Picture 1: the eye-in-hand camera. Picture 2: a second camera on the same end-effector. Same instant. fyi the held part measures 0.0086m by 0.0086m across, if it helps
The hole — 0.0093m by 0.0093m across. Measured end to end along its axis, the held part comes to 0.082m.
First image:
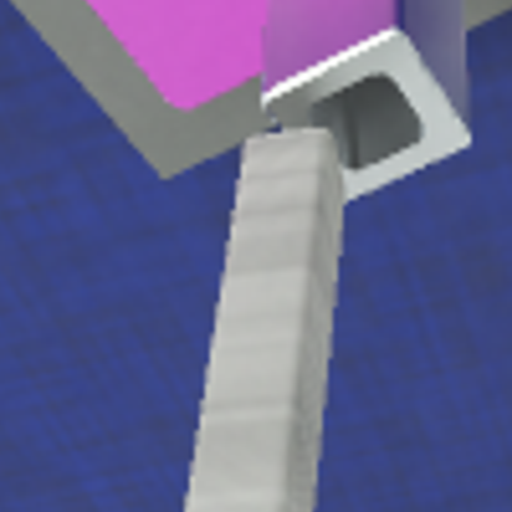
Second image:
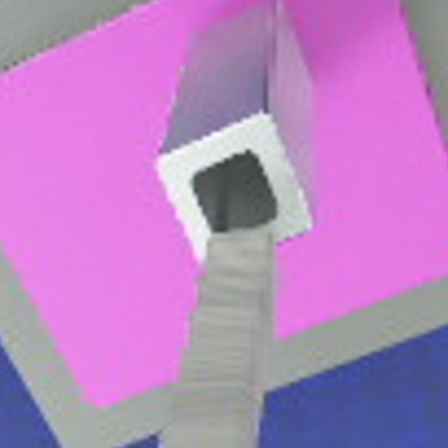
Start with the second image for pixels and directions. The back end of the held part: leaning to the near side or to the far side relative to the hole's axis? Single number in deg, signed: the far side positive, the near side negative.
+3
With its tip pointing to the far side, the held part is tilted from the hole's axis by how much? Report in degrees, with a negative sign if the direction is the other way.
-3
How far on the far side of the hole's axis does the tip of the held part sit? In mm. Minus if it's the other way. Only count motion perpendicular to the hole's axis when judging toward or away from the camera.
+6.8
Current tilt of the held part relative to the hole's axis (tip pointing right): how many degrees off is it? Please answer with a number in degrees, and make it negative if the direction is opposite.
+2
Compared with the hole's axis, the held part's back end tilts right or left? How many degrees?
2 degrees left
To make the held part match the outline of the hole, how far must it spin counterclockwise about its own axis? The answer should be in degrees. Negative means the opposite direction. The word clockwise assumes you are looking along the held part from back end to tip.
+19
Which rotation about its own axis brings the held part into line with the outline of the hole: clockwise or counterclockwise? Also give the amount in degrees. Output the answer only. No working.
19 degrees counterclockwise
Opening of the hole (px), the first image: (367, 123)
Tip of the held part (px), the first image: (295, 168)
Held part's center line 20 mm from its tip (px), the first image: (276, 311)
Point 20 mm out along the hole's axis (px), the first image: (367, 268)
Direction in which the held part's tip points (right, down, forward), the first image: [0.10, -0.80, 0.60]
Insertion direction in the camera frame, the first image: [0.04, -0.82, 0.57]
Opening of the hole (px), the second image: (234, 196)
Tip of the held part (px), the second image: (243, 264)
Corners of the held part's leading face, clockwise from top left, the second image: (206, 232), (275, 229), (280, 295), (213, 297)
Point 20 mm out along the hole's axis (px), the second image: (226, 260)
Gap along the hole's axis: 4.0 mm
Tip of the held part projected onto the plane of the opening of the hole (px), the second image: (244, 251)
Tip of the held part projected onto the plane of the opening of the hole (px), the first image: (296, 141)
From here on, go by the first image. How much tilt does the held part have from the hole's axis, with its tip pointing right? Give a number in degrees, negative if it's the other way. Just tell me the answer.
+3
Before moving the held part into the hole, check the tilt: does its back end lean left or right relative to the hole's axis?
Left
